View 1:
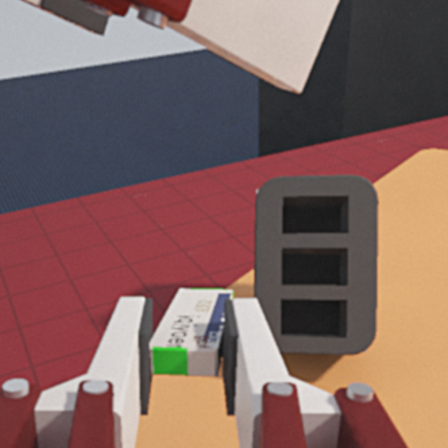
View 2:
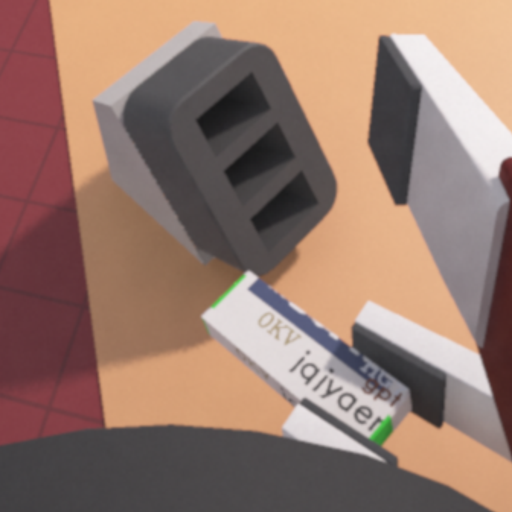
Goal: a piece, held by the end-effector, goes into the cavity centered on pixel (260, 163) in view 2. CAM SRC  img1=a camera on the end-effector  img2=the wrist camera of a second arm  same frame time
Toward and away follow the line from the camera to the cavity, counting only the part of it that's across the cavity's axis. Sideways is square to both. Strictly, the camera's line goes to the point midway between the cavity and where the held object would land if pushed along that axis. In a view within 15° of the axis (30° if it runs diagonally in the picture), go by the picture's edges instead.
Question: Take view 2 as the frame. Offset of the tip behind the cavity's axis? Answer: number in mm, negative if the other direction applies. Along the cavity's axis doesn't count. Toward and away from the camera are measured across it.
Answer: -7.5
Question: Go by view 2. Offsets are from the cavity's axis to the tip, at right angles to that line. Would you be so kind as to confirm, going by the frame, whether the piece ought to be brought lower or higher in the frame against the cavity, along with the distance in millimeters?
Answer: Higher, 39.1 mm
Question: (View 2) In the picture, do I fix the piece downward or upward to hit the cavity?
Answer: Fix it upward in the picture.
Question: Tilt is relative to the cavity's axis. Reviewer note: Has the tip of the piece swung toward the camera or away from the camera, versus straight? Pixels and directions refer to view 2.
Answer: The tip has swung 16° toward the camera.
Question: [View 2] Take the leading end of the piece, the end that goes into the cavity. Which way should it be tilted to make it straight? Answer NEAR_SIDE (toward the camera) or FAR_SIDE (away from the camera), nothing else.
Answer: FAR_SIDE
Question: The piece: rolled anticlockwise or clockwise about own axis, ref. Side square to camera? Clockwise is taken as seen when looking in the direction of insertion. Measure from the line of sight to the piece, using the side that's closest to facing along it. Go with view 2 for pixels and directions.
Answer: clockwise
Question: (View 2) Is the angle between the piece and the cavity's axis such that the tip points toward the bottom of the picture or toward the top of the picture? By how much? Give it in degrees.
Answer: 9° up
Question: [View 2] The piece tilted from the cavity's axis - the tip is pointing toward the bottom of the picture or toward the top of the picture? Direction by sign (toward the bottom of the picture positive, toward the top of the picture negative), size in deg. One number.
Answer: -9
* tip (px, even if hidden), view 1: [206, 300]
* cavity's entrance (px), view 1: [314, 266]
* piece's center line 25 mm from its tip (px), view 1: [196, 325]
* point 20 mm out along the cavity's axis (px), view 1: [318, 261]
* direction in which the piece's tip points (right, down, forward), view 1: [0.15, -0.31, 0.94]
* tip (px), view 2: [227, 300]
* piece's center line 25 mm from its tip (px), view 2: [296, 356]
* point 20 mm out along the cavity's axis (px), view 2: [304, 178]
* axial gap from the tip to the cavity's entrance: 17.6 mm
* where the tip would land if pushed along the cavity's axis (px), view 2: [191, 279]
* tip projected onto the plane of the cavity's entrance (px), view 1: [212, 300]
